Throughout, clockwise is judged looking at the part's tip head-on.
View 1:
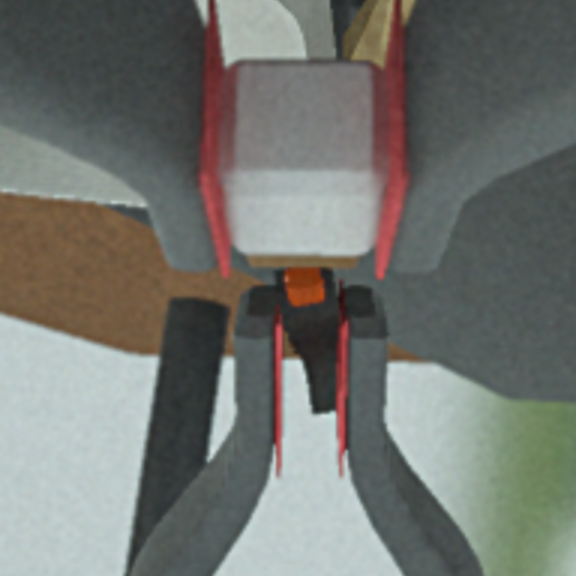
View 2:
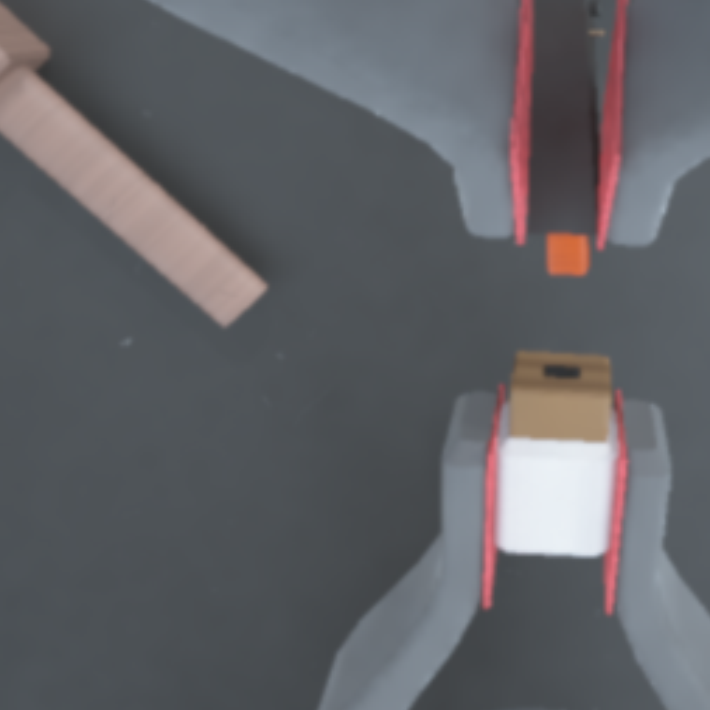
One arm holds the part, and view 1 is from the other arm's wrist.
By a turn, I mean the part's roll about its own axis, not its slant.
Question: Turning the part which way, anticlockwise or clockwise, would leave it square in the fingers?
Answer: Clockwise
